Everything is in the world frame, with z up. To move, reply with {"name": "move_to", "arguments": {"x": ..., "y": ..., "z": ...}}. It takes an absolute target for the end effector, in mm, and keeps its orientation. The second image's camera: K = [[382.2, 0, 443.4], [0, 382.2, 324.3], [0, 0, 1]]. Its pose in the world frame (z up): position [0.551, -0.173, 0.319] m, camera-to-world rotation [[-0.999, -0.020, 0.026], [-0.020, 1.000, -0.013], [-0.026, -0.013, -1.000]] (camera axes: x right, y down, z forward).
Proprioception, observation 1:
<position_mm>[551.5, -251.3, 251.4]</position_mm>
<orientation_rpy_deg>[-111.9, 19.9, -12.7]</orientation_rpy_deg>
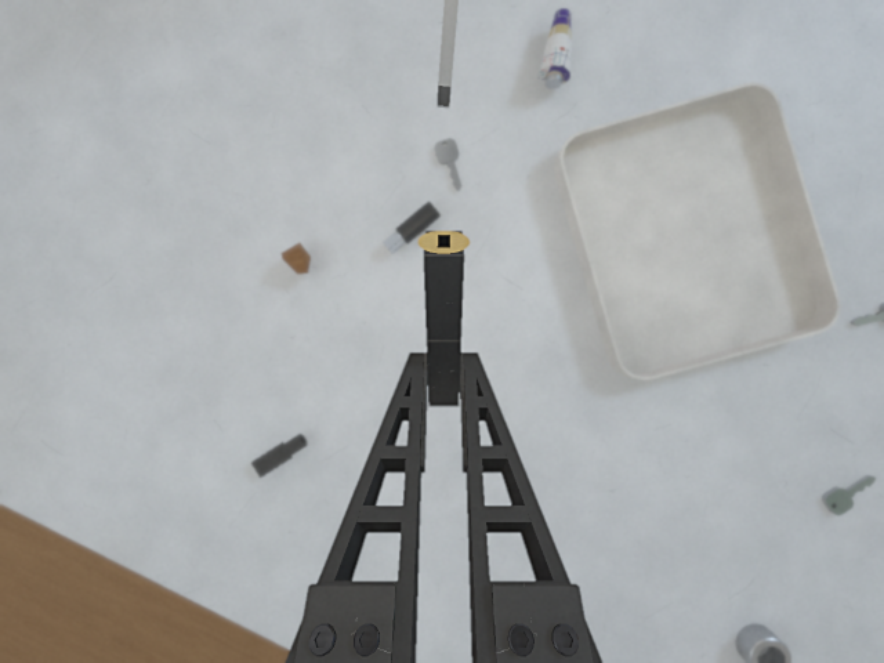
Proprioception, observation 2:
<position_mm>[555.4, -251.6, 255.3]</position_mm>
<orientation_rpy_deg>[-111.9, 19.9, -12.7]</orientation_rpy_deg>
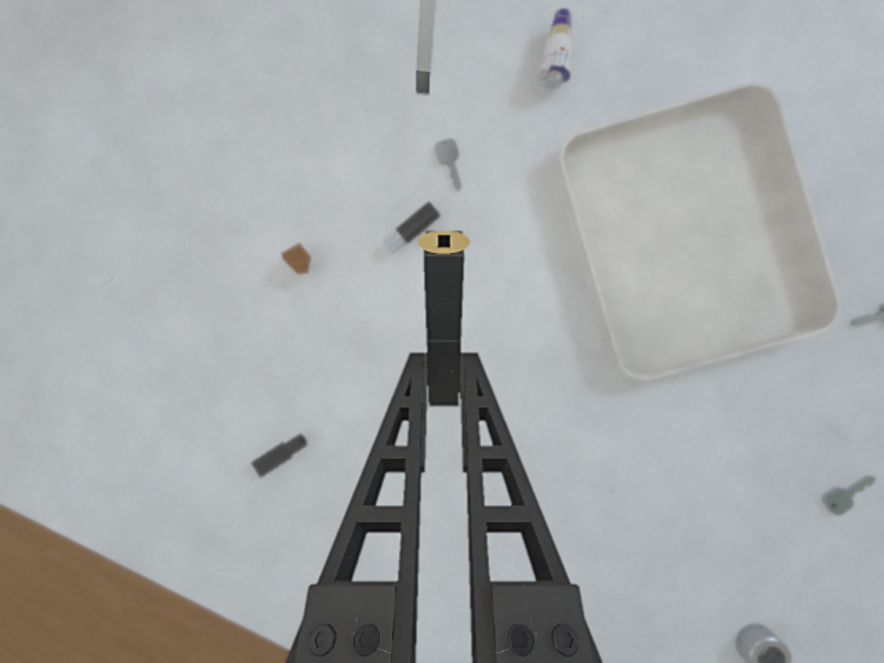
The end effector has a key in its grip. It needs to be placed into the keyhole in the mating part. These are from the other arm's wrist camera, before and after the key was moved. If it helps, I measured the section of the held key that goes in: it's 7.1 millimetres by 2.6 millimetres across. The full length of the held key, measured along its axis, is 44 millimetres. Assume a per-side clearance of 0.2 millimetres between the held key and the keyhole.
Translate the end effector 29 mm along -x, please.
{"name": "move_to", "arguments": {"x": 526.4, "y": -251.6, "z": 255.3}}
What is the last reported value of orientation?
[-111.9, 19.9, -12.7]
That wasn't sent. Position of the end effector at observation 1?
[551.5, -251.3, 251.4]
